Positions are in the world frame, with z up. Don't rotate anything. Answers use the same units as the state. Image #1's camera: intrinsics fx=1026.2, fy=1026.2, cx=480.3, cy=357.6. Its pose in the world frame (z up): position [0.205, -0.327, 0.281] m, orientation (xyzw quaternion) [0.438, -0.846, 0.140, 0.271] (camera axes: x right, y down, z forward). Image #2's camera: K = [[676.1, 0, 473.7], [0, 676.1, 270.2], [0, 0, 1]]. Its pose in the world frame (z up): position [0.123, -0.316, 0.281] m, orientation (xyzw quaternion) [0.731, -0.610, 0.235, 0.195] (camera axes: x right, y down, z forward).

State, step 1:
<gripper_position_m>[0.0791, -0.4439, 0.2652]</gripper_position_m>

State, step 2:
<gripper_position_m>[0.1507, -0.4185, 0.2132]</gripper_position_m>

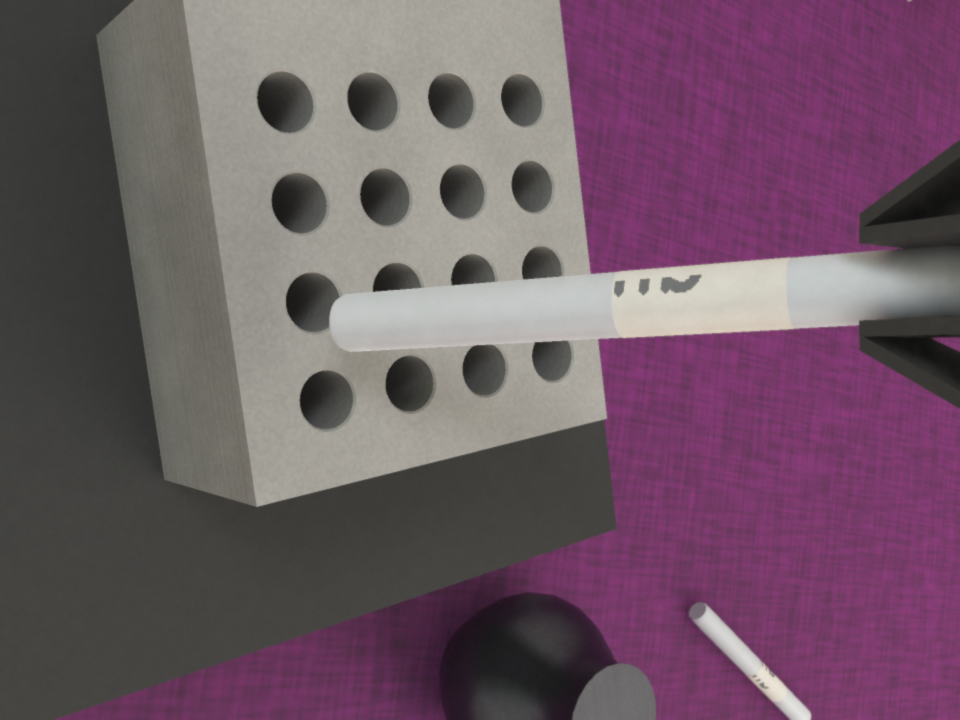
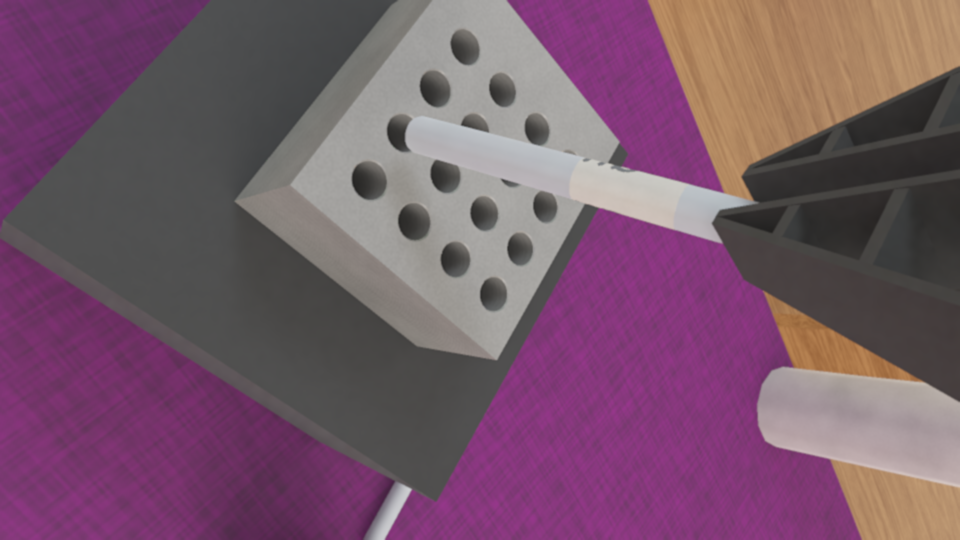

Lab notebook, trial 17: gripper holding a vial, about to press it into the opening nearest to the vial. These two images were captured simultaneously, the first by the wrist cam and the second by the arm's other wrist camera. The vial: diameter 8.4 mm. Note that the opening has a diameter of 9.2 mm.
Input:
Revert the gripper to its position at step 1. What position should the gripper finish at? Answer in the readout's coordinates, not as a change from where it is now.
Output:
[0.0791, -0.4439, 0.2652]
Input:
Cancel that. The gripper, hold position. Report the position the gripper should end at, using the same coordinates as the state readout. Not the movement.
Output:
[0.1507, -0.4185, 0.2132]
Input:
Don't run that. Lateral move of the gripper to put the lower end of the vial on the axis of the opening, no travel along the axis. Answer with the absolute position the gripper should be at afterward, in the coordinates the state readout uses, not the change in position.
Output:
[0.1534, -0.4208, 0.2132]
